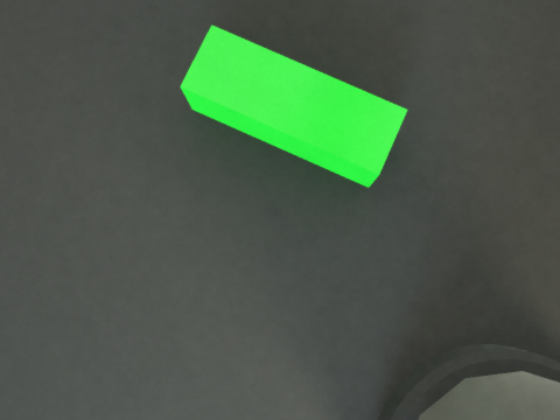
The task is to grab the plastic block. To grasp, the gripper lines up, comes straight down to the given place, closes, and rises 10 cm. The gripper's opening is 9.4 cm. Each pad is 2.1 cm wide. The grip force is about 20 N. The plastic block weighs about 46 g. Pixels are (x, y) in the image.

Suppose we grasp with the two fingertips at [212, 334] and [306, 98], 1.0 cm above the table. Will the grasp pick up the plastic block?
No
